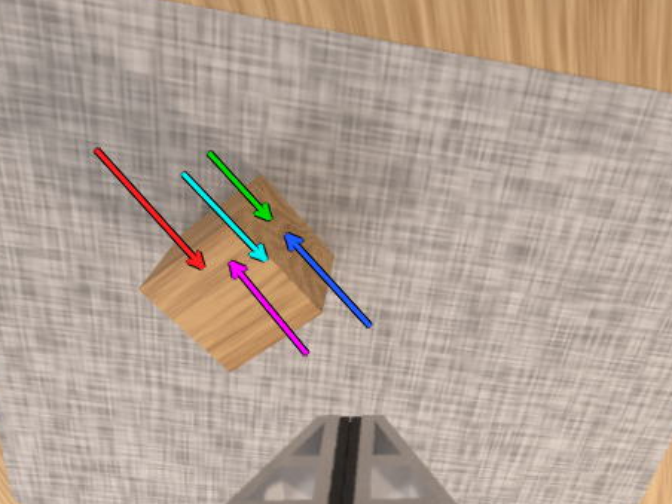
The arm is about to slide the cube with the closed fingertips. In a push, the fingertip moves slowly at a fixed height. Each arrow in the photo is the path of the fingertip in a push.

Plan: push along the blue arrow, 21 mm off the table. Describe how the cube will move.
It slides, and turns counterclockwise by about 40° (seen from above).
